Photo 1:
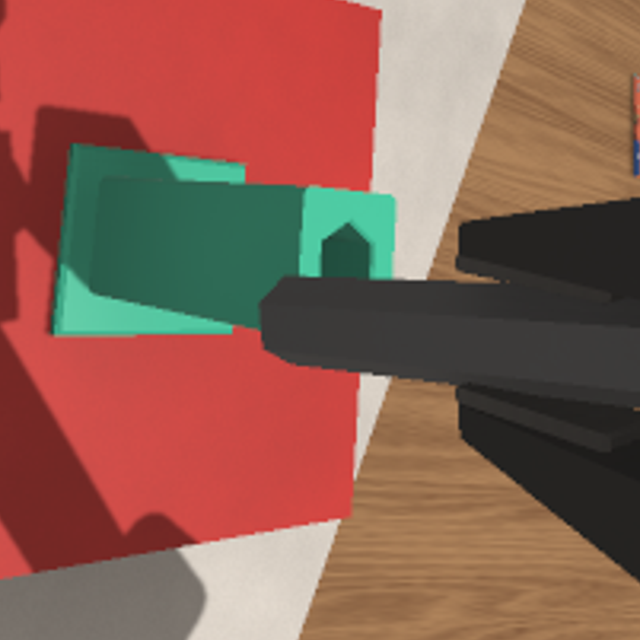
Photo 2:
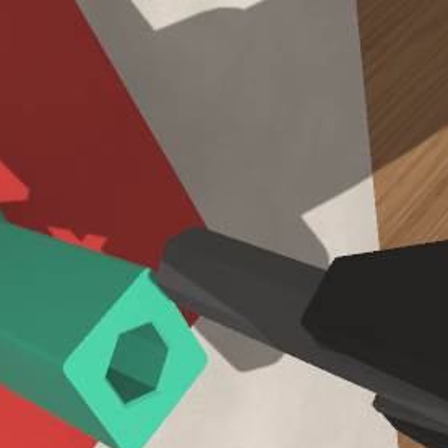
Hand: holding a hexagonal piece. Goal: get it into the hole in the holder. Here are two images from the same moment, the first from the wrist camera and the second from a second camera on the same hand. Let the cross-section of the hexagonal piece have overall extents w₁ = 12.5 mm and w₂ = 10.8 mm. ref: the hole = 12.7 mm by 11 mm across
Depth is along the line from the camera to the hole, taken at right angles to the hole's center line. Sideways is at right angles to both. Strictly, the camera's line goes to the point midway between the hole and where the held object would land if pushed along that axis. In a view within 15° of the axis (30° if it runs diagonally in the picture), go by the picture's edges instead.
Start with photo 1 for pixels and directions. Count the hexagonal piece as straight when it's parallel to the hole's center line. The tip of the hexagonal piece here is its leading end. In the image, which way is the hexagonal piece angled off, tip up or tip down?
Tip down
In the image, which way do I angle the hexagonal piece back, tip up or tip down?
Tip up
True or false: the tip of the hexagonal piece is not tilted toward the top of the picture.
True
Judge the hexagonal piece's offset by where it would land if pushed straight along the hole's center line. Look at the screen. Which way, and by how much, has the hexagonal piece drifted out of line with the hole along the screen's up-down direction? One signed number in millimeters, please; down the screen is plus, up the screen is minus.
+9 mm
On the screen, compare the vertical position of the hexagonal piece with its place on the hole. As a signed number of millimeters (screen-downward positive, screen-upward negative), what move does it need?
-9 mm
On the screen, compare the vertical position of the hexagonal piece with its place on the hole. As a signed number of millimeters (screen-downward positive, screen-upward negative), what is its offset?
+9 mm
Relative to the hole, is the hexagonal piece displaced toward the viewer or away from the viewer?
Toward the viewer
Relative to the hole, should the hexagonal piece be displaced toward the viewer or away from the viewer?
Away from the viewer
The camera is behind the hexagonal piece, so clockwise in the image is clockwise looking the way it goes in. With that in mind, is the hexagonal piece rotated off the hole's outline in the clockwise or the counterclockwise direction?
It's rotated off in the counterclockwise direction.
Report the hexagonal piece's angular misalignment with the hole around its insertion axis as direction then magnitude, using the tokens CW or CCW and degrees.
CCW 9.1
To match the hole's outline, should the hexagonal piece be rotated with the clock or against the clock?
with
